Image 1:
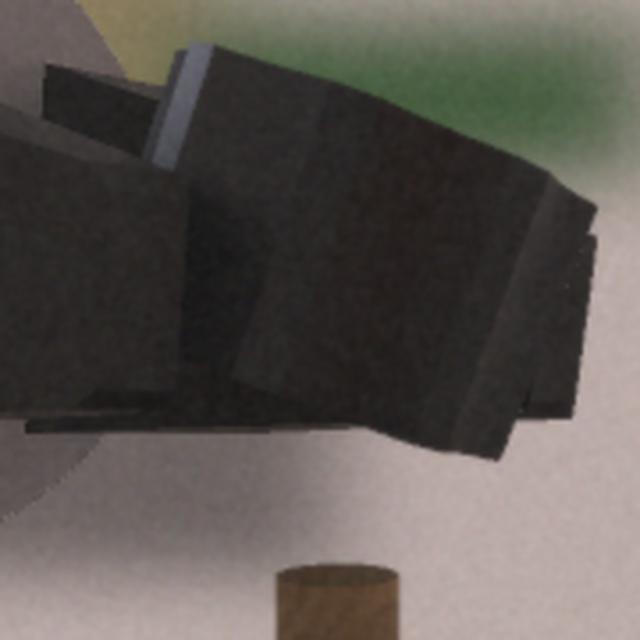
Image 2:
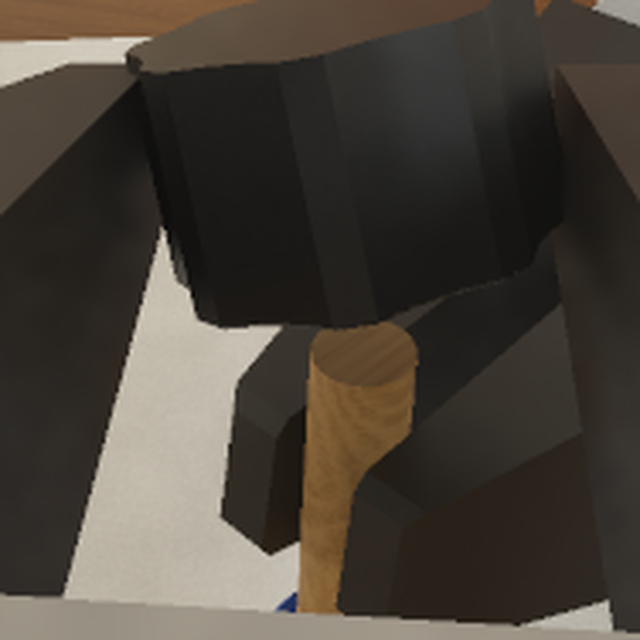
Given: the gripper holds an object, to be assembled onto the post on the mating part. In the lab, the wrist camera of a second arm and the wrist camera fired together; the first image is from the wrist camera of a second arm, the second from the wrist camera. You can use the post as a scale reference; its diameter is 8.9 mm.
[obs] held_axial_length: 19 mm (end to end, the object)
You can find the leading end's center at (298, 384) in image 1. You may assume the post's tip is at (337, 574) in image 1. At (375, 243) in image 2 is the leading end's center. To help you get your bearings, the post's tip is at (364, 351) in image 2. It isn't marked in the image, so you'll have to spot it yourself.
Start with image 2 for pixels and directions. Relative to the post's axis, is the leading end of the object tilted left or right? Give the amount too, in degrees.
15° right
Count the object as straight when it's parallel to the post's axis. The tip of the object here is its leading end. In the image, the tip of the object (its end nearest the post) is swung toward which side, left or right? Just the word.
right
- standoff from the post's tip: 13.3 mm
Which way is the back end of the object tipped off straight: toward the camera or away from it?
The back end is tipped away from the camera.
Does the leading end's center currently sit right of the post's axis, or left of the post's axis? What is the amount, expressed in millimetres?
0.3 mm right
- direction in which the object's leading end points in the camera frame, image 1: [-0.35, 0.92, 0.19]
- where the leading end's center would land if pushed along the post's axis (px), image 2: (365, 382)
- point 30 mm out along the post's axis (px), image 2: (386, 27)
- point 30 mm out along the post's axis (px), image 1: (333, 138)
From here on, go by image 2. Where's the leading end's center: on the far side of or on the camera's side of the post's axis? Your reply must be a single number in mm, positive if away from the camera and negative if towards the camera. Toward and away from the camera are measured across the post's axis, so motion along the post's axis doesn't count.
-3.9
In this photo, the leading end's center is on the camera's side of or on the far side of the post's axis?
camera's side
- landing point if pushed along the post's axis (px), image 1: (301, 567)
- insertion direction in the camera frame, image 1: [0.00, 0.98, 0.19]
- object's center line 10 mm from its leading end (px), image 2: (350, 120)
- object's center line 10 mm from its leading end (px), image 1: (346, 250)
